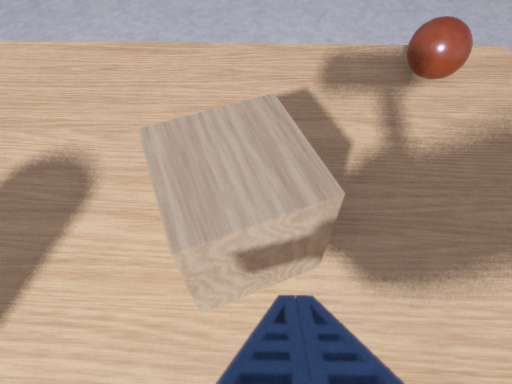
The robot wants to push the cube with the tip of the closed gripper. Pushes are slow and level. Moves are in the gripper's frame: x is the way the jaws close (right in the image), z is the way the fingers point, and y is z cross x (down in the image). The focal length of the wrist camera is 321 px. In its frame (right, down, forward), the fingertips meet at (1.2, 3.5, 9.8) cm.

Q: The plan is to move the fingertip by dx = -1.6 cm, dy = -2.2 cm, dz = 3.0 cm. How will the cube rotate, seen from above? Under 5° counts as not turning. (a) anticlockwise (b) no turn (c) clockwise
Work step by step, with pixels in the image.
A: The push goes from (295, 307) to (247, 206).
In the image, it goes mostly up.
The center of mass is at (237, 204). Projected to the push's height, it's at (234, 175).
The push's line passes through the center of mass.
Pushing up, through the center of mass, slides it with almost no turn.
Answer: b

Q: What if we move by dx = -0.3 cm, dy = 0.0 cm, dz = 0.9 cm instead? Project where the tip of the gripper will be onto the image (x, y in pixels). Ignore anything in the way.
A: (282, 289)

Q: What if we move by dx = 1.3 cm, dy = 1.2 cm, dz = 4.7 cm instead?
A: (313, 265)

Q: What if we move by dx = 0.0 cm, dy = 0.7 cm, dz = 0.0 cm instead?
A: (294, 327)
